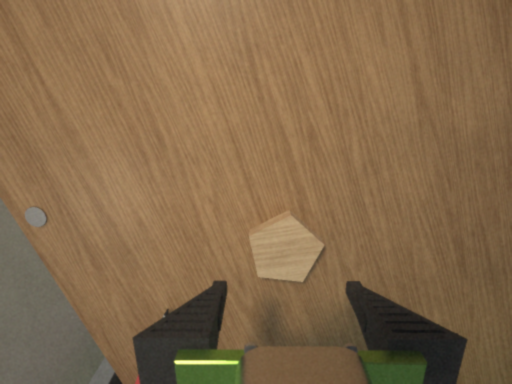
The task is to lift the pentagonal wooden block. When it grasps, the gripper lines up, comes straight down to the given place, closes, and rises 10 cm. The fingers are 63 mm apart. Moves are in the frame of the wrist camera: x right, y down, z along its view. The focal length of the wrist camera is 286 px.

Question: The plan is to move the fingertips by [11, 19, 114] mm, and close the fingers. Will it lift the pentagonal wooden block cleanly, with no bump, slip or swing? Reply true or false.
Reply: true

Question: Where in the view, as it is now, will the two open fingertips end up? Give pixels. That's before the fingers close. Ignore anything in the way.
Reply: [251, 266] and [318, 266]

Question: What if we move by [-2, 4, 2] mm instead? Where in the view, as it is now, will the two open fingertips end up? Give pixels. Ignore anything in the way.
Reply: [224, 292] and [341, 293]

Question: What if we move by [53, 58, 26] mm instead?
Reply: [316, 365] and [417, 366]

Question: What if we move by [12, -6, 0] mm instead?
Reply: [249, 275] and [367, 275]
